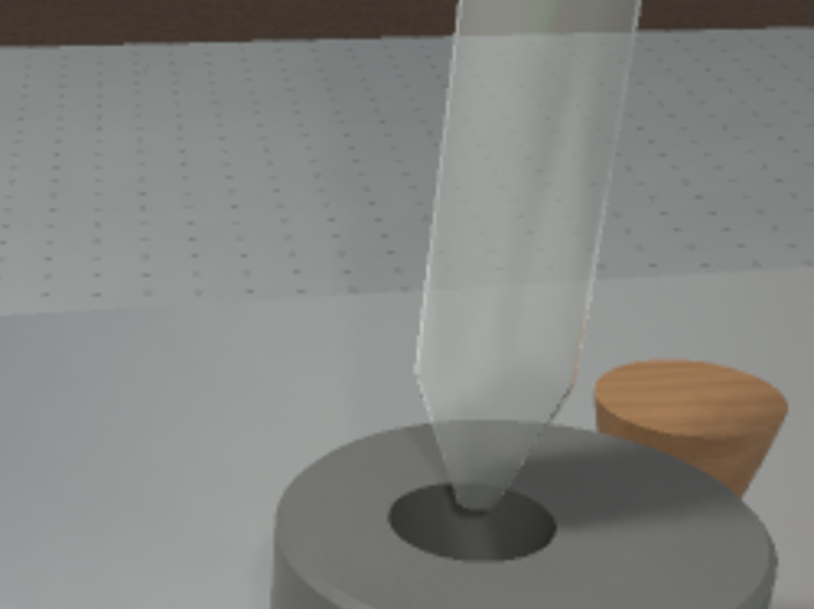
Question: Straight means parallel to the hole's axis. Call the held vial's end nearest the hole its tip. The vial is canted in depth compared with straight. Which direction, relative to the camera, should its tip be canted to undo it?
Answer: Away from the camera
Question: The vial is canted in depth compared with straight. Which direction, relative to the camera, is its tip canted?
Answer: Toward the camera
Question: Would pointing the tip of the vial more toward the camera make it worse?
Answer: Yes
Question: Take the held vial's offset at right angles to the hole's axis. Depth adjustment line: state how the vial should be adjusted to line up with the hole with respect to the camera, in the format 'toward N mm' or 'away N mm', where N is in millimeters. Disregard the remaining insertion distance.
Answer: toward 5.3 mm
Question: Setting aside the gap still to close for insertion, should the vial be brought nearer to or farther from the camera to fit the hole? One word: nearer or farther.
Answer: nearer
